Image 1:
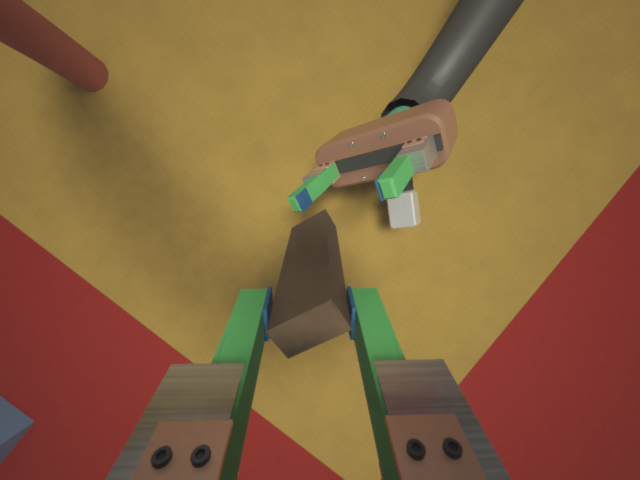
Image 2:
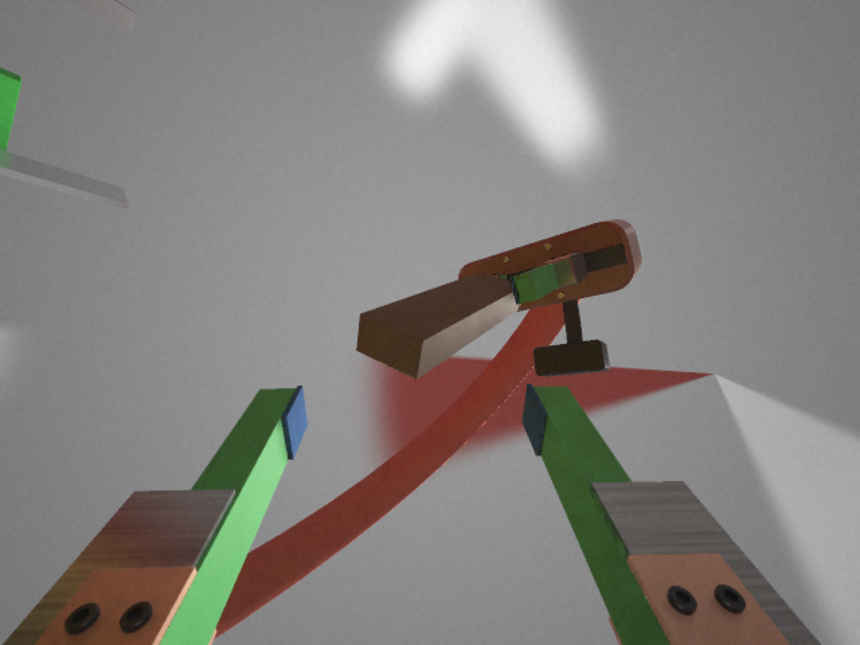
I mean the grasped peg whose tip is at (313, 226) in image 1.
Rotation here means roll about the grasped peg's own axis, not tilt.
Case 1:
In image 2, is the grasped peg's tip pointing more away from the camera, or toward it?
Toward
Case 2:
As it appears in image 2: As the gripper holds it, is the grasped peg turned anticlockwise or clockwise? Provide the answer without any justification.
Clockwise
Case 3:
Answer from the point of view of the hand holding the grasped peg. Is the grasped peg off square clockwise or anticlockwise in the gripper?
Anticlockwise
